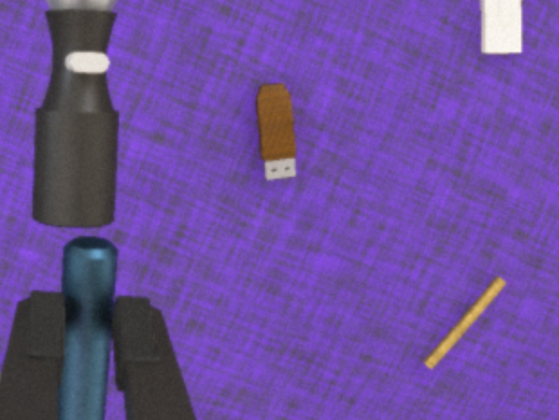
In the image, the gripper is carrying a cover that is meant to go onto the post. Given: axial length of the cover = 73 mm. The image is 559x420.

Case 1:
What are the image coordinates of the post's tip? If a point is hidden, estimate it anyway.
[91, 242]
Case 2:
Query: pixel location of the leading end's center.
[73, 219]
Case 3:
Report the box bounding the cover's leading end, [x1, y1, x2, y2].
[31, 212, 114, 228]
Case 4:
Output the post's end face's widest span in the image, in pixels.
41
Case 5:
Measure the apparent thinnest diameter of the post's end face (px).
14
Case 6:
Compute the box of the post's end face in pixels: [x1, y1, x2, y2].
[70, 236, 111, 249]
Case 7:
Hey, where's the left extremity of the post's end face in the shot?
[70, 241]
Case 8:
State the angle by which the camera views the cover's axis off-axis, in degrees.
79
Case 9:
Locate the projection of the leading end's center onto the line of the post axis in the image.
[91, 235]
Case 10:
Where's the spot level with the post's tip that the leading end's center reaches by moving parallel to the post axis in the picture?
[72, 227]
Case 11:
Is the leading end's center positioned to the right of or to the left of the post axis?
left
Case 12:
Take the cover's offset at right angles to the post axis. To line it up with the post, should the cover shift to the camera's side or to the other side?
the camera's side
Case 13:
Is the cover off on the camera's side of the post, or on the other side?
the other side
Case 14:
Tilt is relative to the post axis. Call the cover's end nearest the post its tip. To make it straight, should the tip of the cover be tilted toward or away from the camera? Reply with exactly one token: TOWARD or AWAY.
AWAY
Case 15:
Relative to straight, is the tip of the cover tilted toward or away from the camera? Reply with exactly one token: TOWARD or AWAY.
TOWARD
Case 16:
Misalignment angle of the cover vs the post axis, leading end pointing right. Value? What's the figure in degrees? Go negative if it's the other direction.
1
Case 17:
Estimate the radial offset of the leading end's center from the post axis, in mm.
8
